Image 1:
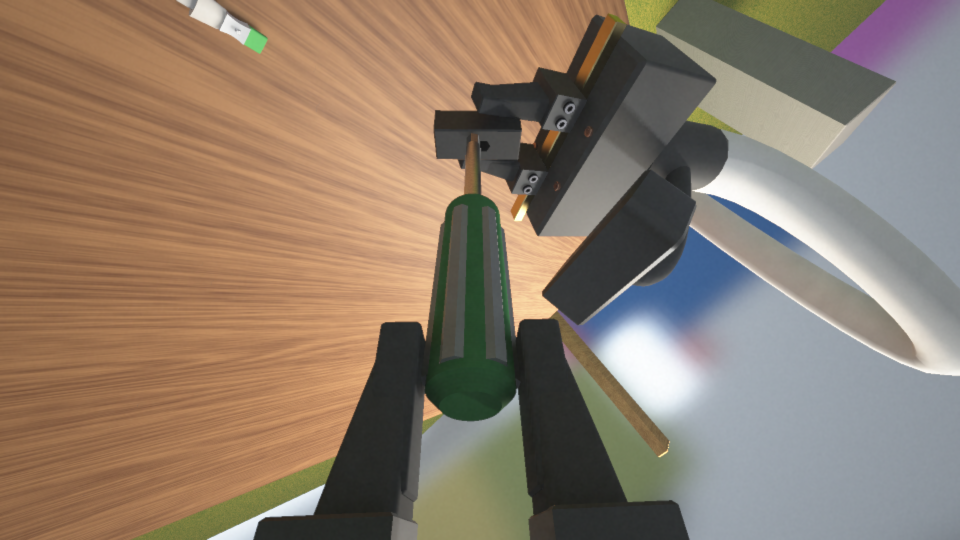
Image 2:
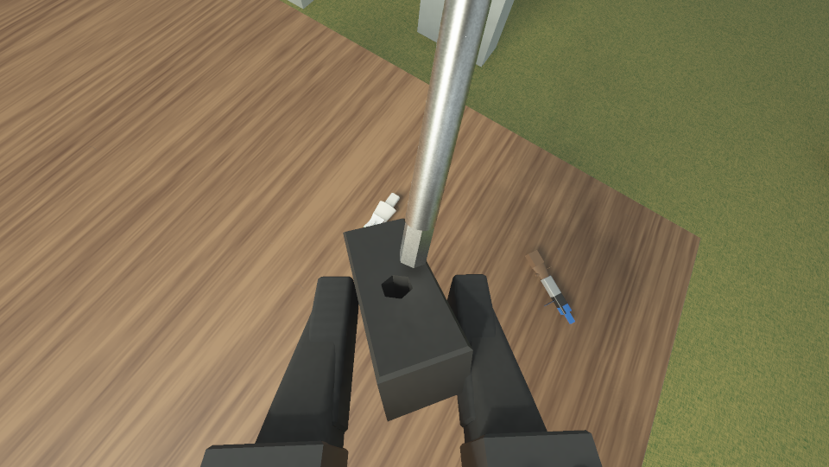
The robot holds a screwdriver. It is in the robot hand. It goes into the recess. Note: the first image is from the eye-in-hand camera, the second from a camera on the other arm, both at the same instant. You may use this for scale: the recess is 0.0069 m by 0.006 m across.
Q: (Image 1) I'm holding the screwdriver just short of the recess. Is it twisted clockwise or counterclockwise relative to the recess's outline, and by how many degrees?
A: Clockwise, 12.8 degrees.

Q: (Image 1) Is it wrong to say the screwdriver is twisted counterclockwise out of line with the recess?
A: Yes

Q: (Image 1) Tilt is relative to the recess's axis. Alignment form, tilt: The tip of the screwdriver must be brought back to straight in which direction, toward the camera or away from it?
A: The tip must be brought back 13.5° toward the camera.

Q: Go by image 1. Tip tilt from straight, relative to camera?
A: 13.5° away from the camera.

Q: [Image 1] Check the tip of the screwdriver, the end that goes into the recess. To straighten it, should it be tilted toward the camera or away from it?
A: Toward the camera

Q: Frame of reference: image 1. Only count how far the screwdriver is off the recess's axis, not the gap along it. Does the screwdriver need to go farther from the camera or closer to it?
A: Farther from the camera, by 5.1 mm.

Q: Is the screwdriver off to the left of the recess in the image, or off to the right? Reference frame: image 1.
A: It's off to the left.

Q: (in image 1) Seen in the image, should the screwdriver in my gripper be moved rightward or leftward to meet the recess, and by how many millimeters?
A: Rightward, 4.7 mm

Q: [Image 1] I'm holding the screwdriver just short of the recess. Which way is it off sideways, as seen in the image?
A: Left.
